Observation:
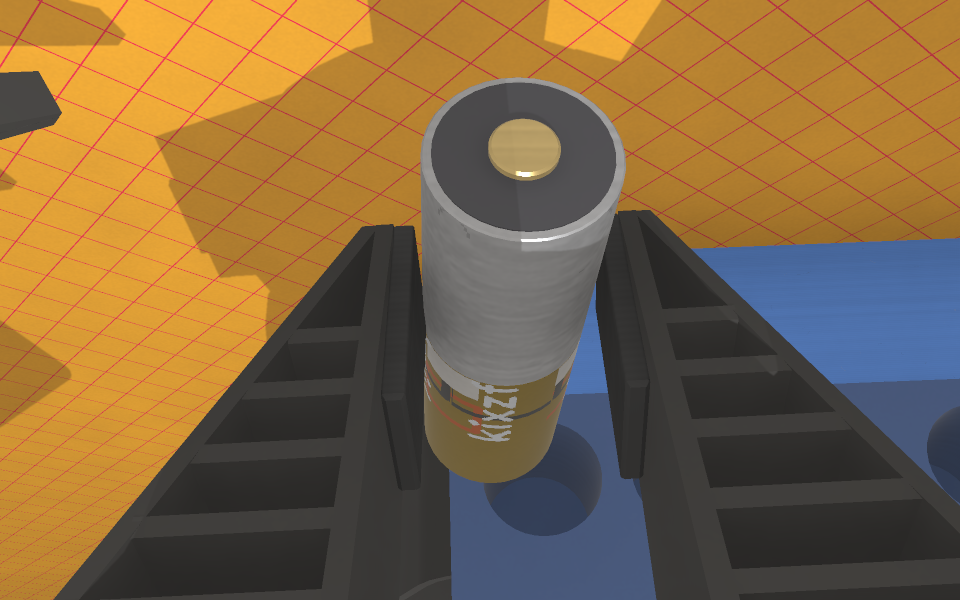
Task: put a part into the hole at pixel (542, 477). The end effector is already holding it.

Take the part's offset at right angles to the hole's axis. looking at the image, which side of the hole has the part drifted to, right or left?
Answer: left
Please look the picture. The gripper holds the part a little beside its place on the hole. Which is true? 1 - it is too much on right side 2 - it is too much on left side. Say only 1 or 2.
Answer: 2
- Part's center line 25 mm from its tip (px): x=498, y=352
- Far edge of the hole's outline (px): x=543, y=421
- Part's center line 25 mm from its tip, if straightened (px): x=487, y=353
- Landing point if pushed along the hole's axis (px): x=490, y=469
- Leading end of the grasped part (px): x=489, y=421
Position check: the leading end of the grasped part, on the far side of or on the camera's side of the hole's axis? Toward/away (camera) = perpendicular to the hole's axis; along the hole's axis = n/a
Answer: Far side
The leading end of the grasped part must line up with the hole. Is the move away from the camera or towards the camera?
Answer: Towards
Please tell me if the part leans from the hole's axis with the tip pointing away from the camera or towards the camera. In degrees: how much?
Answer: 1° towards
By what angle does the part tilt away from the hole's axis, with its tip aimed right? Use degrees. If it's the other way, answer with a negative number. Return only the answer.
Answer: -3
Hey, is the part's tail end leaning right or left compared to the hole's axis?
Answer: Right
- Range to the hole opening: 18.5 cm
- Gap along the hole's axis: 23 mm
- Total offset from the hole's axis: 9 mm
